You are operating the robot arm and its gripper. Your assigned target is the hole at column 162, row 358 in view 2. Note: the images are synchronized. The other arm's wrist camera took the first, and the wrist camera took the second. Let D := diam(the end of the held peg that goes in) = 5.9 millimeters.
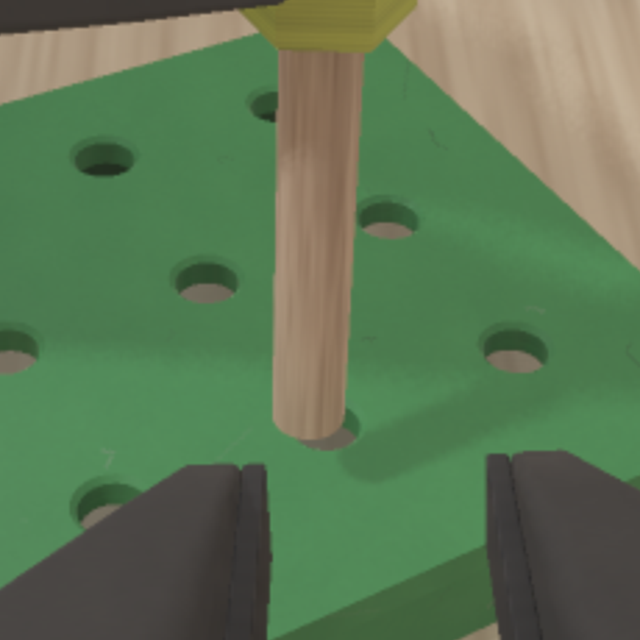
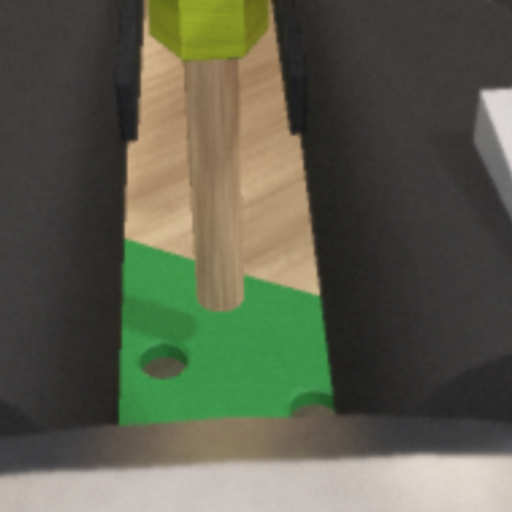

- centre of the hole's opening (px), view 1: [326, 421]
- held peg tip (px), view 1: [308, 414]
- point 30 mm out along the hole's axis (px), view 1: [338, 145]
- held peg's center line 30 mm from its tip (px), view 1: [319, 111]
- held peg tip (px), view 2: [220, 295]
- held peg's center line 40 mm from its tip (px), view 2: [209, 20]
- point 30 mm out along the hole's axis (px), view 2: [146, 179]
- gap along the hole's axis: 8.6 mm
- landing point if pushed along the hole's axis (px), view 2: [222, 341]
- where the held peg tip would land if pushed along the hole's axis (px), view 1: [305, 486]
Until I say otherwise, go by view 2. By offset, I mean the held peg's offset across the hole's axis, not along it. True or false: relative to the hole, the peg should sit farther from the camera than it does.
False
